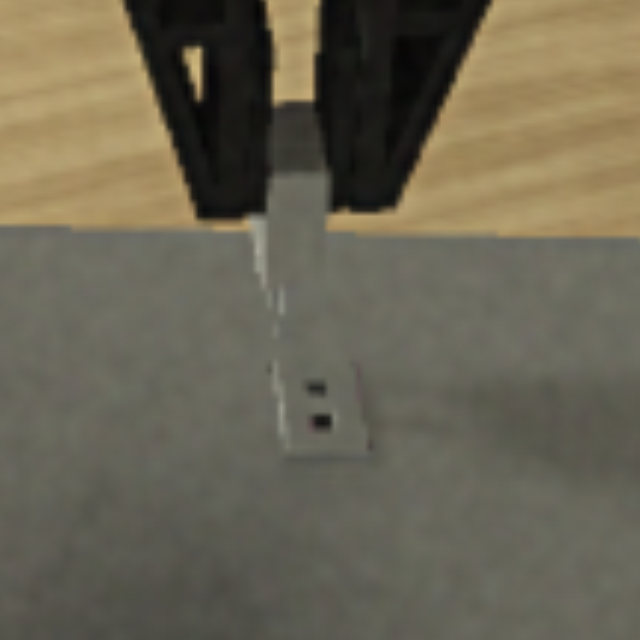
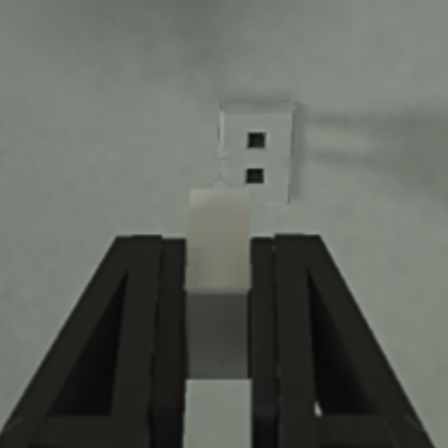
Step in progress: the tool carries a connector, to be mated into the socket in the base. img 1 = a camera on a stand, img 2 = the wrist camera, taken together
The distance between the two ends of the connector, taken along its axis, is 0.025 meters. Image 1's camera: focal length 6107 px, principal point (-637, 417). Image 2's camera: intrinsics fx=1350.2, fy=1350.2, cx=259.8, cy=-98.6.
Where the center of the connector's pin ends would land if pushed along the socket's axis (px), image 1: (272, 377)
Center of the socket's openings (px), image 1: (321, 403)
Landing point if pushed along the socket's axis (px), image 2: (217, 134)
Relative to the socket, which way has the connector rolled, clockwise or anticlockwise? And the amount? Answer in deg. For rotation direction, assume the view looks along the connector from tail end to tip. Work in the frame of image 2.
1.9° anticlockwise
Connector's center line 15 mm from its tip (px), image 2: (219, 264)
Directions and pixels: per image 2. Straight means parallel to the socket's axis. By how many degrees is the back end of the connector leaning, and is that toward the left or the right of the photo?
4.5°, toward the left.
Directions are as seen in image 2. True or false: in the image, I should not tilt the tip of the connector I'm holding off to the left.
False
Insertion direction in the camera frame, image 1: [-0.02, 0.72, 0.70]
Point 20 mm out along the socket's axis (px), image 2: (273, 273)
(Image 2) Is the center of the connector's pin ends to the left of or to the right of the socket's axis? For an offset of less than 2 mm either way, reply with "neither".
Left
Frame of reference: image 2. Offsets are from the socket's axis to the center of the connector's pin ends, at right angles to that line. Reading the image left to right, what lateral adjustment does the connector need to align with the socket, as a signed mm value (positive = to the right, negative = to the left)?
+4.2 mm
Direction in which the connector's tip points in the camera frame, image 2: [-0.01, -0.42, 0.91]
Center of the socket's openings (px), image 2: (256, 159)
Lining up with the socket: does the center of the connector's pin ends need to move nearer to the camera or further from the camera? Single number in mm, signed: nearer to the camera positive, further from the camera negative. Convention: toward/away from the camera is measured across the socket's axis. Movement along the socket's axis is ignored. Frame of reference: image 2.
-4.3
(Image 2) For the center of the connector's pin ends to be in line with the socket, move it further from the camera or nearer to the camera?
Further
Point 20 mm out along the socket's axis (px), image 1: (346, 260)
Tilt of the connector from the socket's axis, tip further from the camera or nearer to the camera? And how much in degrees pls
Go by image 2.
0.9° further
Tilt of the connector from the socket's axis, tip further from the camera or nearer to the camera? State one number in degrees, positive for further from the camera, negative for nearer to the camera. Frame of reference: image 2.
0.9
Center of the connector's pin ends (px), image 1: (281, 322)
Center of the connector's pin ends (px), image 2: (221, 175)
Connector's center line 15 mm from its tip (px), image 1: (287, 213)
